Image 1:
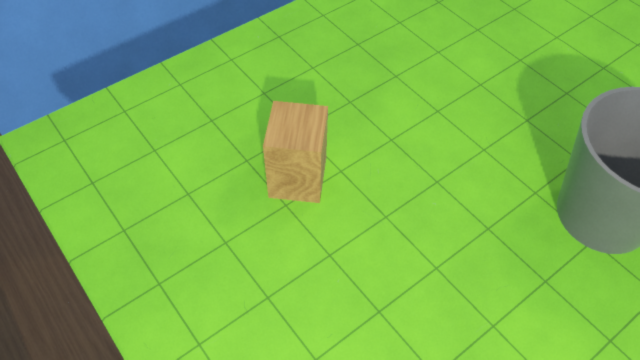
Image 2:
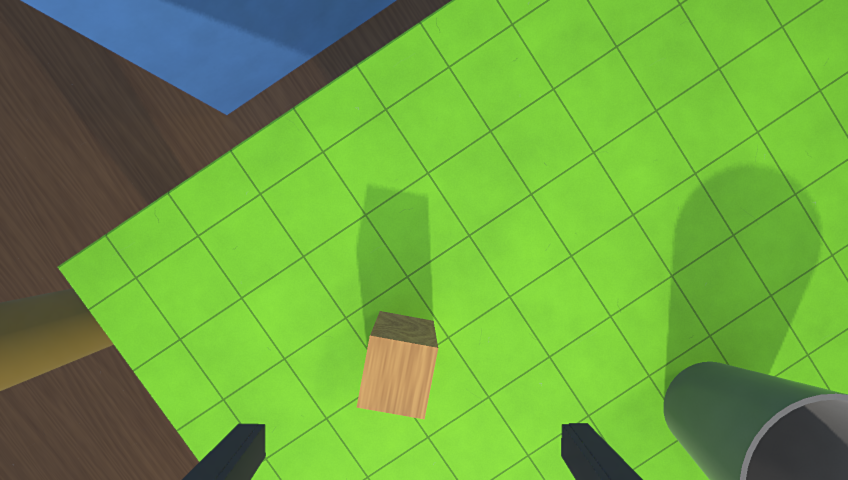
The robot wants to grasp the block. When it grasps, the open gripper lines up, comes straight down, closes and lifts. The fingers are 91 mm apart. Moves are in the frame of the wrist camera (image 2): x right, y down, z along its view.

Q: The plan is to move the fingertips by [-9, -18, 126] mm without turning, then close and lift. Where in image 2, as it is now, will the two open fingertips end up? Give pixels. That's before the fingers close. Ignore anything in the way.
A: [331, 309] and [477, 310]

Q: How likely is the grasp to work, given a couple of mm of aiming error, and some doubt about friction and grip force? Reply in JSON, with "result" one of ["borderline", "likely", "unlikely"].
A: {"result": "unlikely"}
